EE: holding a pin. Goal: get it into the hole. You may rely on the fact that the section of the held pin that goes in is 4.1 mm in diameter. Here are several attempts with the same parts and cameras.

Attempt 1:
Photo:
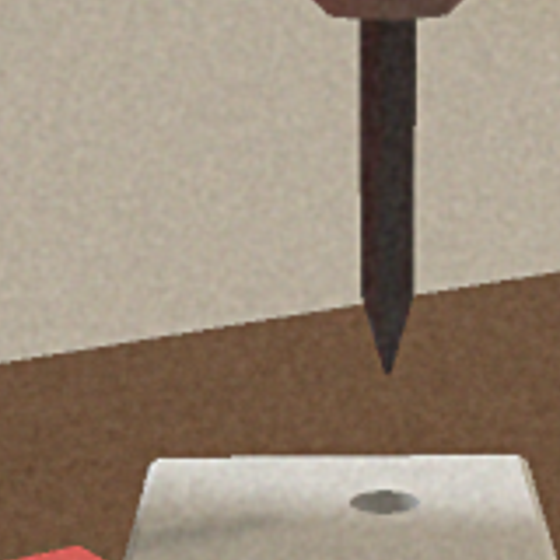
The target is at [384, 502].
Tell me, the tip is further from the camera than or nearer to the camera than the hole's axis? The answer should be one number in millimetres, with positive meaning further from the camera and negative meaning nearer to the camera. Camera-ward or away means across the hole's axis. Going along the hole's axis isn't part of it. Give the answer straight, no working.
-0.2
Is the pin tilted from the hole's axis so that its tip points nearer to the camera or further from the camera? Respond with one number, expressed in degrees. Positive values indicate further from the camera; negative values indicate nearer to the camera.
0

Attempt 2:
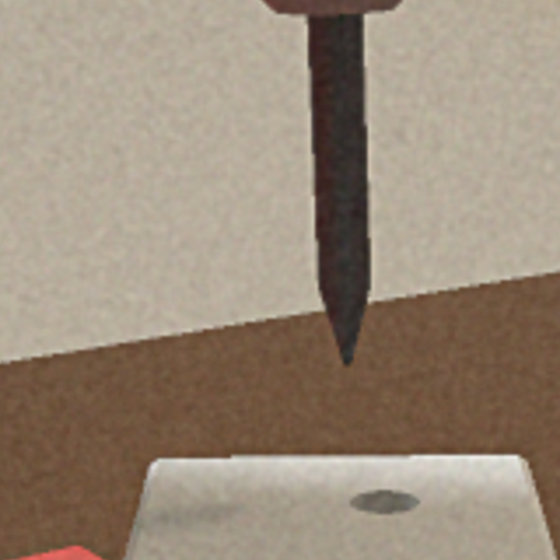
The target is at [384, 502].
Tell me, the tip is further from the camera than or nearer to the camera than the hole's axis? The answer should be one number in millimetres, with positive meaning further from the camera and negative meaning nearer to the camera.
2.2
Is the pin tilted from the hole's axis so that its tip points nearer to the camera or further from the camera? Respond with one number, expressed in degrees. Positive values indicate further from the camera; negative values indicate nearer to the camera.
-1

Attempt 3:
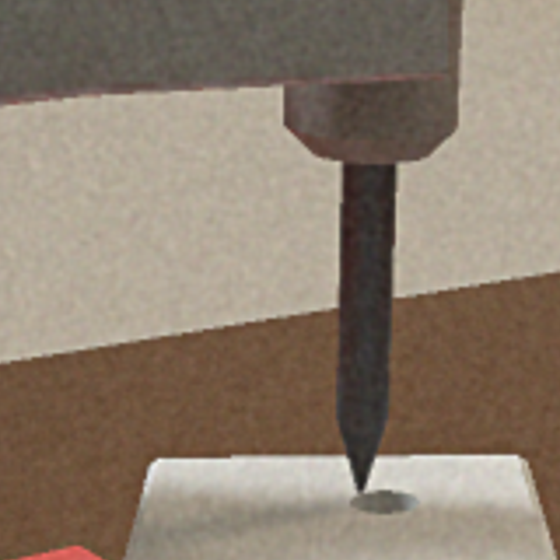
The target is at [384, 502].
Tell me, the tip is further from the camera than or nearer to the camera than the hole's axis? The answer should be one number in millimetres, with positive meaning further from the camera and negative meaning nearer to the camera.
0.1
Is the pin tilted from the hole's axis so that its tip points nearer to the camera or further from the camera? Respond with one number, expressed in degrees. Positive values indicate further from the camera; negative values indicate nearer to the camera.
1

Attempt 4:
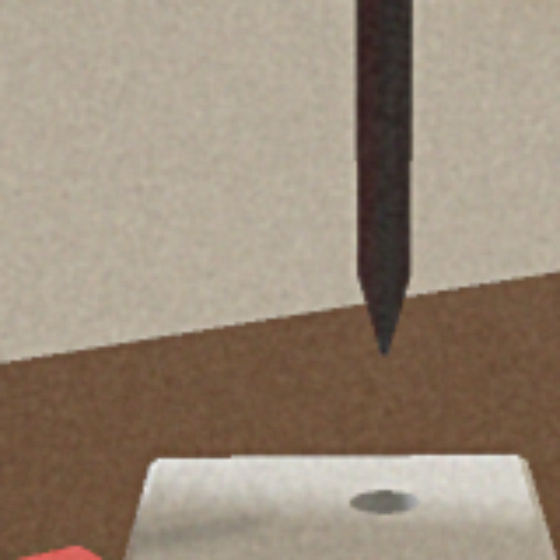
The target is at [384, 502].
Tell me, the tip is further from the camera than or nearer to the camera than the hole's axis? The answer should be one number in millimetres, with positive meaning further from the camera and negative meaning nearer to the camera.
0.0
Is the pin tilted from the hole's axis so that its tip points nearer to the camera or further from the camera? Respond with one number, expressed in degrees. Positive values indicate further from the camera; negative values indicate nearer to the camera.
0

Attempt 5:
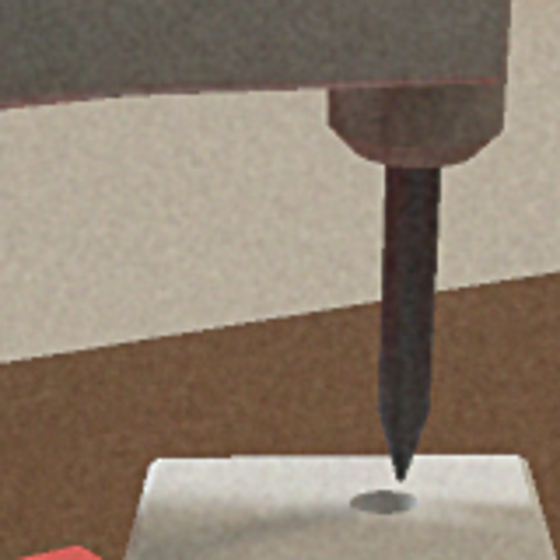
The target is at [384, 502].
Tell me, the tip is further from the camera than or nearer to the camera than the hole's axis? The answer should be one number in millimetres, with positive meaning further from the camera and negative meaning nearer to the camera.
1.0
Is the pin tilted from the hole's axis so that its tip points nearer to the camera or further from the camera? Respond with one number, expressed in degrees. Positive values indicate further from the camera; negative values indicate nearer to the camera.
7

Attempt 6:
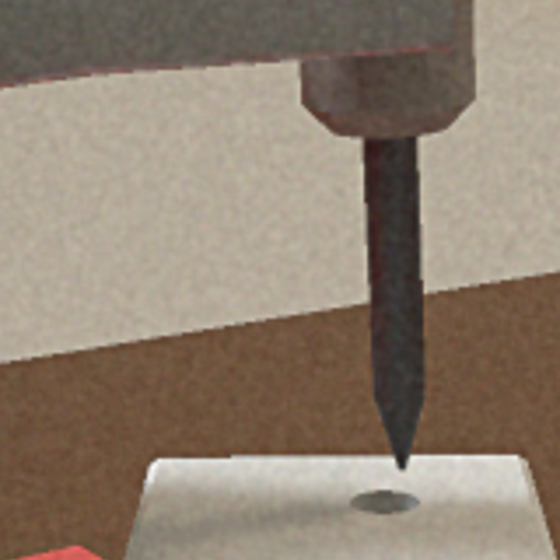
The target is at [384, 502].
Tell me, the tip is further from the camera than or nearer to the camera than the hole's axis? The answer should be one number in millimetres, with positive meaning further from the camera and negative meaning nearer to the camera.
0.8
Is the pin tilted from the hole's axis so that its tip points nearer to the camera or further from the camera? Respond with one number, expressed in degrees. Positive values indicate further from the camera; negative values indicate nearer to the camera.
0

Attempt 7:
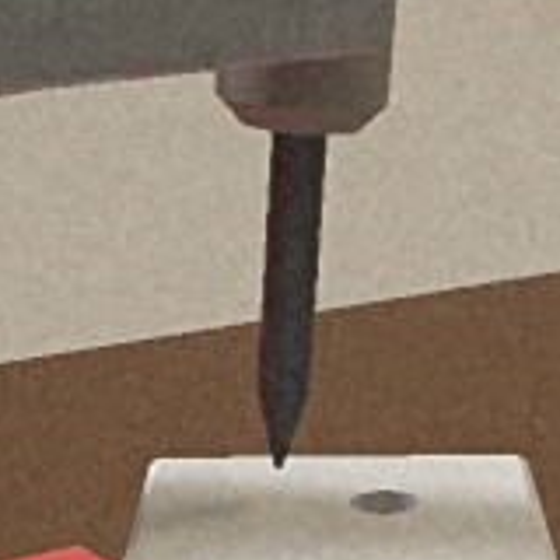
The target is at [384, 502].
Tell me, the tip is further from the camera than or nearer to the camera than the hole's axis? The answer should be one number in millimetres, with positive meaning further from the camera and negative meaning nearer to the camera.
0.7
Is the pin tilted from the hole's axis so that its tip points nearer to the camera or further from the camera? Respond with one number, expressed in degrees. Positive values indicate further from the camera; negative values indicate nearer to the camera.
-1

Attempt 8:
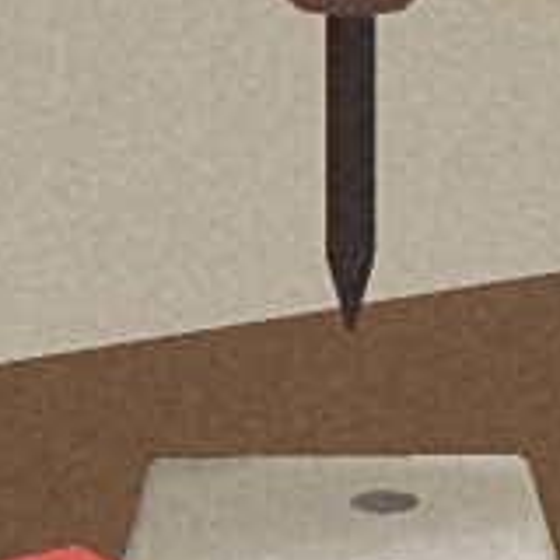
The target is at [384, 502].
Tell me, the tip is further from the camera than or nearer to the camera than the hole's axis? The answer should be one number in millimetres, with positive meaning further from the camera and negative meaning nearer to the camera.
15.7
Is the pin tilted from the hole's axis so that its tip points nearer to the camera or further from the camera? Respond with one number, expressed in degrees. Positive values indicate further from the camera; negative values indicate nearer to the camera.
4
